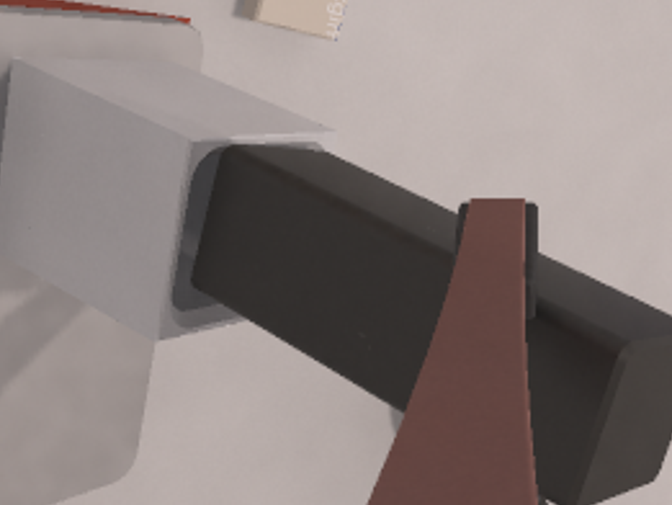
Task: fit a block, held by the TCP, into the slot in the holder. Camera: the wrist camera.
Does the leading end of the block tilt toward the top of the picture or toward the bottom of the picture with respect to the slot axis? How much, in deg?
up, 2°
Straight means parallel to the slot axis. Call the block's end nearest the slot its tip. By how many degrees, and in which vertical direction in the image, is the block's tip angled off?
2° up
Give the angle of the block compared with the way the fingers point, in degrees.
52°
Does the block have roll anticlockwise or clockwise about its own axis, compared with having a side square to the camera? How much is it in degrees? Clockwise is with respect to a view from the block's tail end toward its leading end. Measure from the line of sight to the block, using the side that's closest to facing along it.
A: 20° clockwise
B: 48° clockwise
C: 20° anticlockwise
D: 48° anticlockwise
C
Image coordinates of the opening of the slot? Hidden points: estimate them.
(252,232)
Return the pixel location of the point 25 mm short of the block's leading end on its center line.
(375,278)
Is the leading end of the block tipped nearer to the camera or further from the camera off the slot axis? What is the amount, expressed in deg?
further, 4°
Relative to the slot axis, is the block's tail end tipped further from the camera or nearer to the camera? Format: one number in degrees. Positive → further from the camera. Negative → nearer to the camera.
-4
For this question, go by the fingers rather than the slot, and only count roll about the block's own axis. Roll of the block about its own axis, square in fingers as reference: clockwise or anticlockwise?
clockwise
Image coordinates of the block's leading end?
(260,216)
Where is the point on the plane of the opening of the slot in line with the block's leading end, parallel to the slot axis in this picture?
(254,213)
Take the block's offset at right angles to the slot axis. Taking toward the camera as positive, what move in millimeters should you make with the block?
-1.6 mm
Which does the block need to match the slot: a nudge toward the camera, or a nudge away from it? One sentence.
It needs a nudge away from the camera.
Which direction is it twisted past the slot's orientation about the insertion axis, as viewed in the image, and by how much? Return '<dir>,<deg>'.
clockwise,4
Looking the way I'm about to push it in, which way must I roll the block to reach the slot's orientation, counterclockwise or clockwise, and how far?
Counterclockwise, 4°.
